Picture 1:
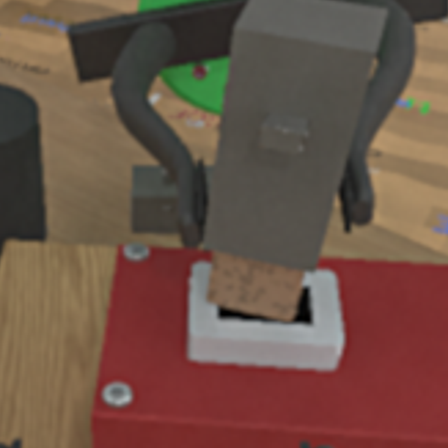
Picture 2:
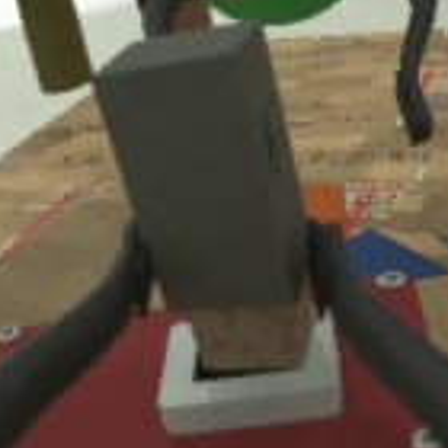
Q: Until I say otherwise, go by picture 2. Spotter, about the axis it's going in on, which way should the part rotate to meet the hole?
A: Counterclockwise
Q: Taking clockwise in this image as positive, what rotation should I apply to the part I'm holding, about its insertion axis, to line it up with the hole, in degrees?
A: -13°
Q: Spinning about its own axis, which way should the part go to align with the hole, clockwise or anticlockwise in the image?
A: It should go anticlockwise.
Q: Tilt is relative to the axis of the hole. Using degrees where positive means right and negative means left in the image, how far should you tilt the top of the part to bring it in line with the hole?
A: 2°
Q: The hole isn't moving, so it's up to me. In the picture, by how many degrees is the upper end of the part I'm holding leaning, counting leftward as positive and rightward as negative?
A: 2°
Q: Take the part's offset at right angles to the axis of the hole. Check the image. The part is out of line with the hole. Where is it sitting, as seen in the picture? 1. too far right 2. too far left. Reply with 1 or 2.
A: 1
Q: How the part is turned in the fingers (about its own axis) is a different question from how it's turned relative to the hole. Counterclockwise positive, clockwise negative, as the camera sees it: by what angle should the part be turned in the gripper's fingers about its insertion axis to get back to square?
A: 14°
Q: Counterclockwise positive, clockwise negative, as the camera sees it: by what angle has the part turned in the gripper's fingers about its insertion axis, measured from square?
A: -14°
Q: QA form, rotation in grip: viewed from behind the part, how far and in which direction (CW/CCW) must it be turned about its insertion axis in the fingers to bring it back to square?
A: 14° CCW
